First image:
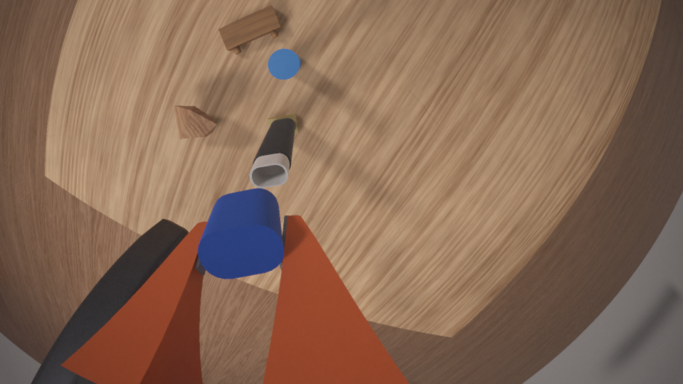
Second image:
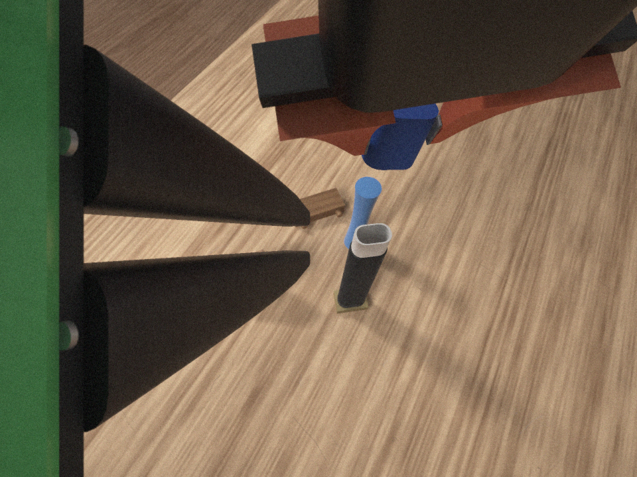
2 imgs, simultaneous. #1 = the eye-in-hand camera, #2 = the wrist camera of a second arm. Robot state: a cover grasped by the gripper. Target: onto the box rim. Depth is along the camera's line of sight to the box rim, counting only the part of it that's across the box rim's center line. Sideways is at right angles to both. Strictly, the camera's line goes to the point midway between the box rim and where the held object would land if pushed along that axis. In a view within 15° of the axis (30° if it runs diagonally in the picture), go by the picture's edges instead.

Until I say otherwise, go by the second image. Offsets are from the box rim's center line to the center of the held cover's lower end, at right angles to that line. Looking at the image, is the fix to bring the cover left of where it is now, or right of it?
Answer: The fix is to bring it right.
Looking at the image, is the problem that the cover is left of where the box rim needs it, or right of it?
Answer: It's left of it.
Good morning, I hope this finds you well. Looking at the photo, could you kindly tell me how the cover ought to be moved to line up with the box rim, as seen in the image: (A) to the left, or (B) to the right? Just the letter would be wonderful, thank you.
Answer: B
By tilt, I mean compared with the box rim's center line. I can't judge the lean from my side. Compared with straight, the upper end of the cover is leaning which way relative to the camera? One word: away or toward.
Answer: away
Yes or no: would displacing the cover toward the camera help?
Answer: Yes
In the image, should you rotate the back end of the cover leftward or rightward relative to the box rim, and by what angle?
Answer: Leftward, 4°
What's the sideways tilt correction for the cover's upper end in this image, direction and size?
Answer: Left, 4°
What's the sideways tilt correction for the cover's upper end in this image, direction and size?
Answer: Left, 4°
